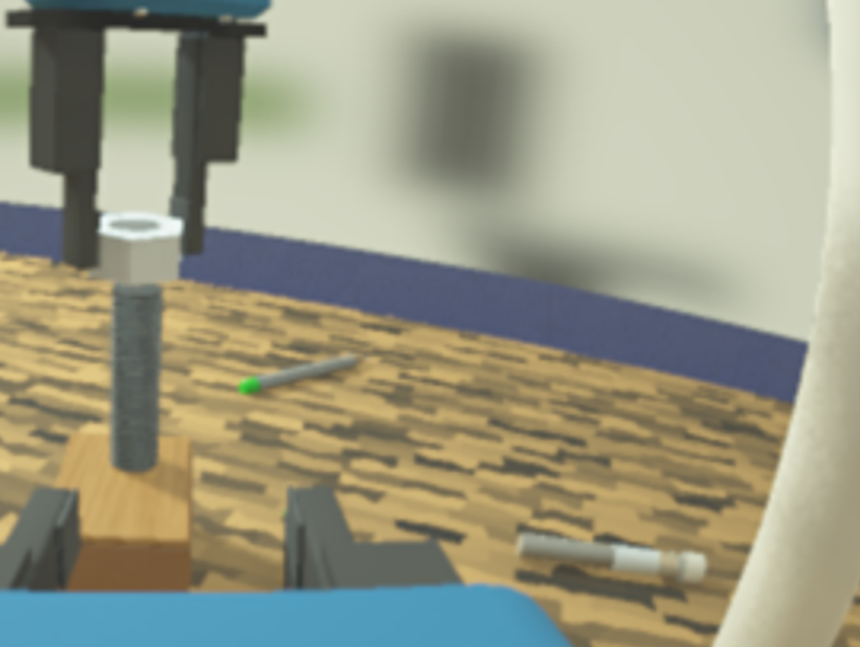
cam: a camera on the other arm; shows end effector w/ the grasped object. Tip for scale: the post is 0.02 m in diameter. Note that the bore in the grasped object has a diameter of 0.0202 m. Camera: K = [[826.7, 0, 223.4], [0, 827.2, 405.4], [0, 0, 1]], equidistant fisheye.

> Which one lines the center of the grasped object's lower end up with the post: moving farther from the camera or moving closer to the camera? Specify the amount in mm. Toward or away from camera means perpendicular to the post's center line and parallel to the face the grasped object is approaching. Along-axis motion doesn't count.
Hard to tell from this view: probably between 10.0 mm closer and 8.0 mm farther. A closer look or another angle would help.
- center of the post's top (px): (137, 287)
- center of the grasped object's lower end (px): (134, 270)
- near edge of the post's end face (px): (137, 295)
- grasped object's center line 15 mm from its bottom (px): (135, 230)
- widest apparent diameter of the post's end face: 50 px
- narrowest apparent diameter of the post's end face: 14 px
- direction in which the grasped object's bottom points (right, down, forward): [-0.07, 0.89, 0.45]
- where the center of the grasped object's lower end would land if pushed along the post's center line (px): (133, 286)
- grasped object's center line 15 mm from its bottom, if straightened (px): (135, 229)
